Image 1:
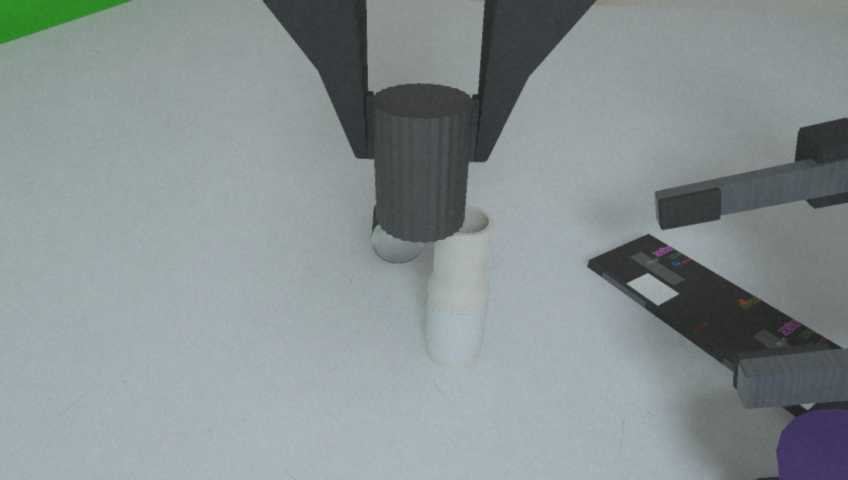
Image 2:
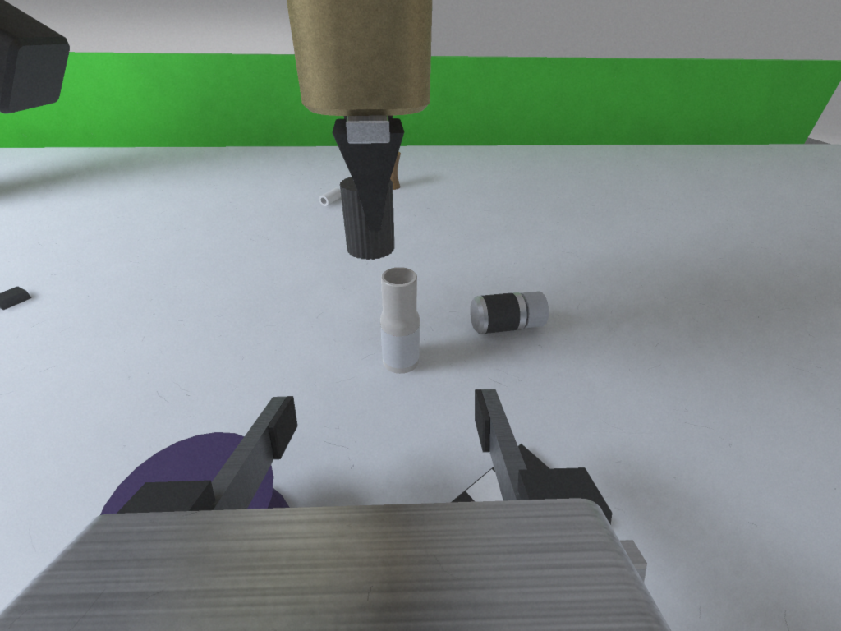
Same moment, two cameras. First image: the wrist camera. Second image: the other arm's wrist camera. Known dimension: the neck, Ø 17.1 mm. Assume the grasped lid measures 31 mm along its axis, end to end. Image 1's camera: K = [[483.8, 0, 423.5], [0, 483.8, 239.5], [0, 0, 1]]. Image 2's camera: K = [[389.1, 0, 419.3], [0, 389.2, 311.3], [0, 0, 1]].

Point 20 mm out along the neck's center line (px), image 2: (398, 237)
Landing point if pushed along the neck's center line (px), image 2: (372, 263)
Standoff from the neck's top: 8.5 mm
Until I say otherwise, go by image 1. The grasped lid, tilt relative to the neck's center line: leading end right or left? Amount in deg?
Right, 1°
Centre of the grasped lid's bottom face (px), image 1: (420, 217)
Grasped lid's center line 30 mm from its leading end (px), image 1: (422, 105)
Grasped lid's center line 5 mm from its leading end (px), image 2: (370, 238)
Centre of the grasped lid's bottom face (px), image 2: (370, 248)
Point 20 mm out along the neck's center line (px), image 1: (470, 157)
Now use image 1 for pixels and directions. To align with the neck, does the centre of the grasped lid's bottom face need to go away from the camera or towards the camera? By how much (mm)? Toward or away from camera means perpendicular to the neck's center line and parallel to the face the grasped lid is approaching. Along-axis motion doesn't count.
Away, 13.2 mm
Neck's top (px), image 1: (464, 219)
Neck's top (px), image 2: (399, 276)
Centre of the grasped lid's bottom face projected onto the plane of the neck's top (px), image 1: (420, 243)
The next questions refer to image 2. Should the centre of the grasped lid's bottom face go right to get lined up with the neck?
Yes
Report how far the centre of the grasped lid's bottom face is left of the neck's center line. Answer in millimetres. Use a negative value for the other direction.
12.7
